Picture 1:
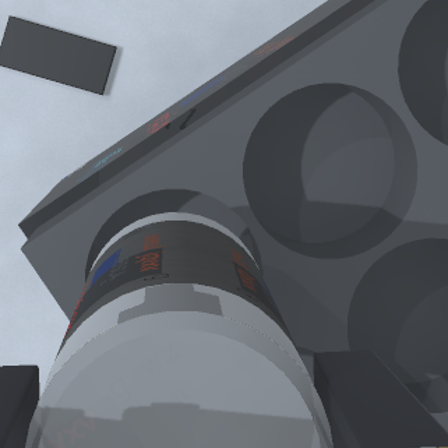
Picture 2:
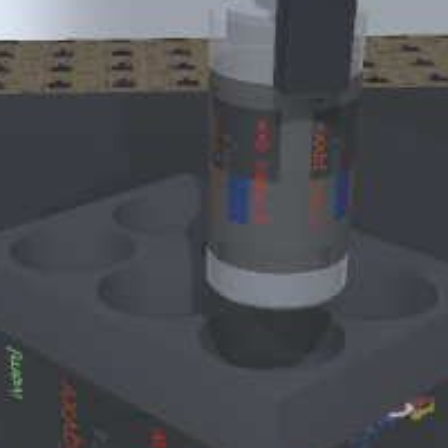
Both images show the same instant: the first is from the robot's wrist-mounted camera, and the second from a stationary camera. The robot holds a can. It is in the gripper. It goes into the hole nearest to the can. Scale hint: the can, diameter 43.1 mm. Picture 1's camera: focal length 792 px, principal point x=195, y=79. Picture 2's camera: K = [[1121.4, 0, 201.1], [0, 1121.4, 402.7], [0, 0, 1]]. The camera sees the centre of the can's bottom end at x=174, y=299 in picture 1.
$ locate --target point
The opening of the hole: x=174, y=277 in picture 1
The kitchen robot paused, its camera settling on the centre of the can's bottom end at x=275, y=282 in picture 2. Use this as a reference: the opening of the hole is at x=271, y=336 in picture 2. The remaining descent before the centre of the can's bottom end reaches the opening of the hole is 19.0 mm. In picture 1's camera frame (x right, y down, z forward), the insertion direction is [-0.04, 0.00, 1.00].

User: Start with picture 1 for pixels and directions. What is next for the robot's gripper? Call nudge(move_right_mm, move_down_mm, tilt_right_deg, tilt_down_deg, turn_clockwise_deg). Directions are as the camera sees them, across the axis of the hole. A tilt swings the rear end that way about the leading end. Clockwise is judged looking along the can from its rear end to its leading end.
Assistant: nudge(0.3, -0.5, 1, 0, 0)
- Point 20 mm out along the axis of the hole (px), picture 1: x=175, y=298
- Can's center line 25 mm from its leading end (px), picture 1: x=175, y=333
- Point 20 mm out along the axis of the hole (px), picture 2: x=274, y=279
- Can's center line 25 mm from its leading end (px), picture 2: x=279, y=206
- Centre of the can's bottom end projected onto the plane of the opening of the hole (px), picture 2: x=273, y=336
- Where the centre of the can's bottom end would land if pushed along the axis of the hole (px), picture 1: x=173, y=279
